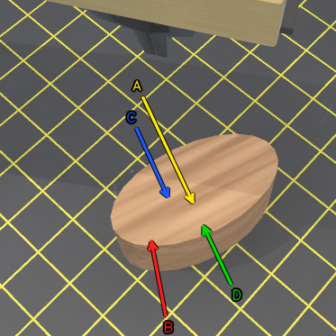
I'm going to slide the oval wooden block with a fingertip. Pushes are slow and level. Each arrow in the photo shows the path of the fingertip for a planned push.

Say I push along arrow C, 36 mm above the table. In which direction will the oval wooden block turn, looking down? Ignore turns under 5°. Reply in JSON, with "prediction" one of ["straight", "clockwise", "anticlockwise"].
{"prediction": "anticlockwise"}
